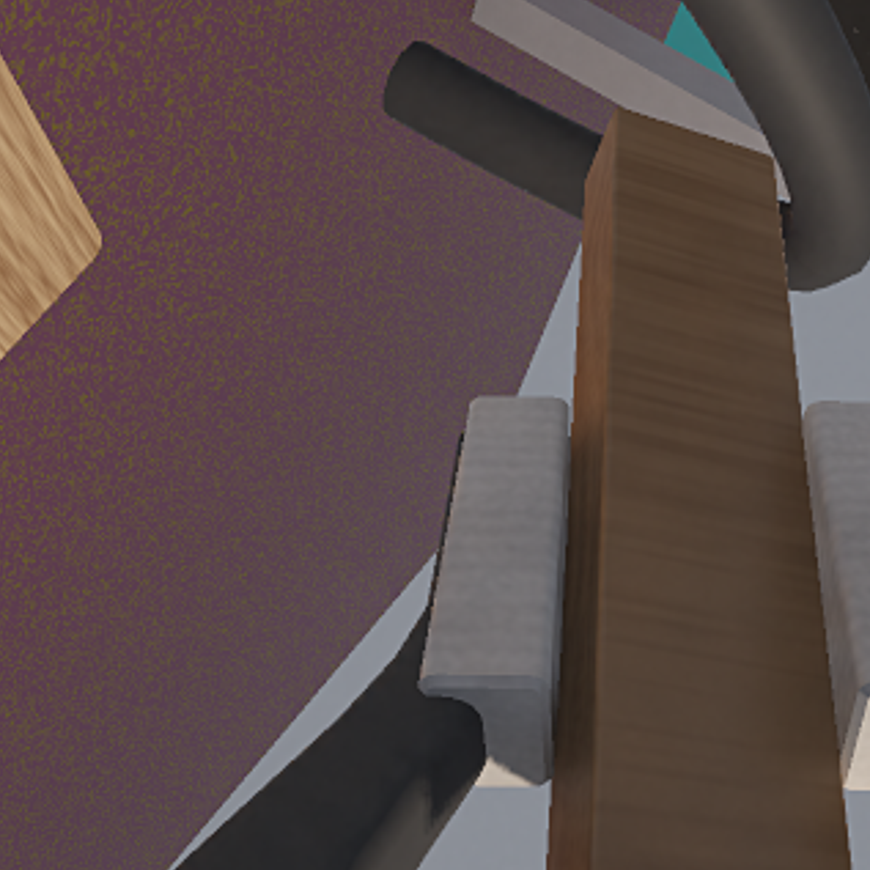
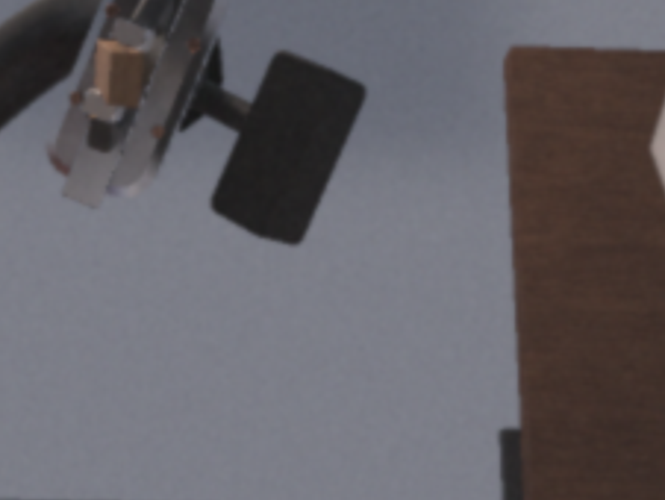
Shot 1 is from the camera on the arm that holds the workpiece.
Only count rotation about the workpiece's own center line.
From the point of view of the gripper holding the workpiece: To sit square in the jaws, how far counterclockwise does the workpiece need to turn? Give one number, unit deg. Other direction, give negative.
+19.0
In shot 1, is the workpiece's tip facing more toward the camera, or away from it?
Away
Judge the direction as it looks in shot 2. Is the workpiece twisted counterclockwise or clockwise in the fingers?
Counterclockwise
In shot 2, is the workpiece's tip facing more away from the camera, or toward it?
Toward
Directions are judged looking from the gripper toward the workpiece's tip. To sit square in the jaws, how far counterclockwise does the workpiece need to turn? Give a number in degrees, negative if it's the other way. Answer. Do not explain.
+19.0
